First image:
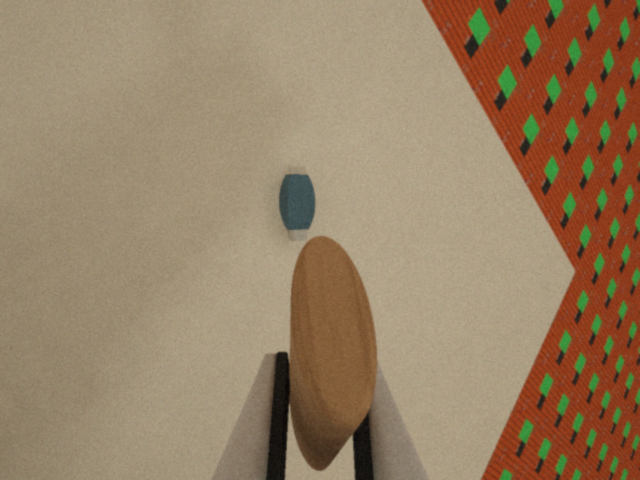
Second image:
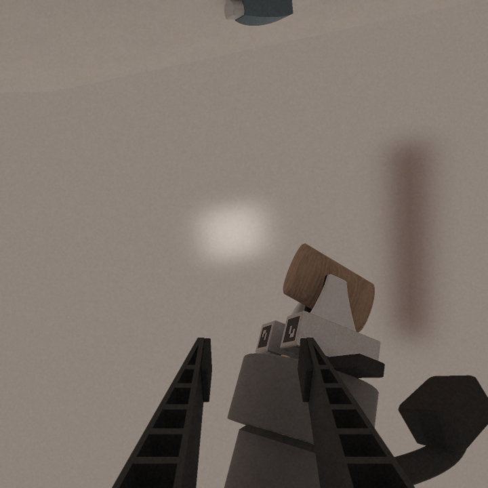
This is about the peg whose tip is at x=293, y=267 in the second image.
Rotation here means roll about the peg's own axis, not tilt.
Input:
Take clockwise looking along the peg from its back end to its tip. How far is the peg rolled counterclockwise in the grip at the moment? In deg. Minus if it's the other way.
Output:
7

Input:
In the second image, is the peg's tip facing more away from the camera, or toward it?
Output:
Toward

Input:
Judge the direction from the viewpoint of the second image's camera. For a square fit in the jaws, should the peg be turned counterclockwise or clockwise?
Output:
Counterclockwise

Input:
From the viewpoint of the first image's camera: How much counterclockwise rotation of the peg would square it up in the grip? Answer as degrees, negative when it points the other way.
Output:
-7
